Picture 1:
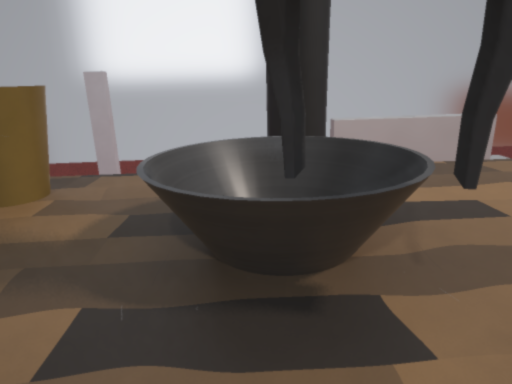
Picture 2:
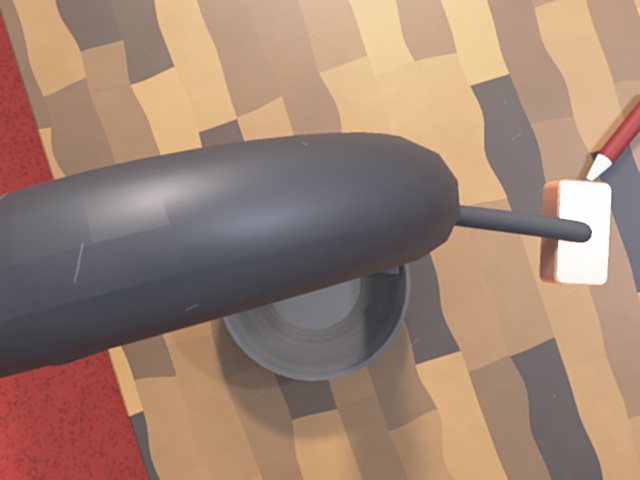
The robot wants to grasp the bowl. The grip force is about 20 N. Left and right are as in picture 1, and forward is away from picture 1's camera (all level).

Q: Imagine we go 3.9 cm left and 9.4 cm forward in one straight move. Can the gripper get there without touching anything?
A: Yes.
